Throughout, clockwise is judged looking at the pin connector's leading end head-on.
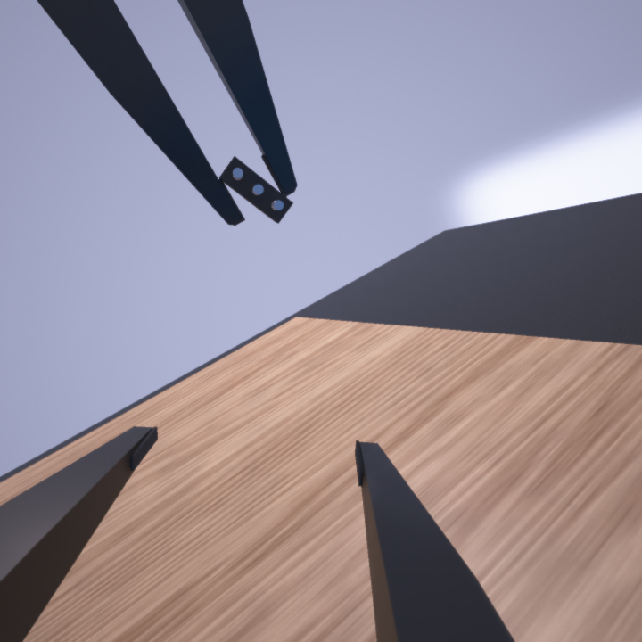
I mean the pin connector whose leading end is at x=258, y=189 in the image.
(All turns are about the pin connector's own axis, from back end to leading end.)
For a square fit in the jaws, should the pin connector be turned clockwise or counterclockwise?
clockwise
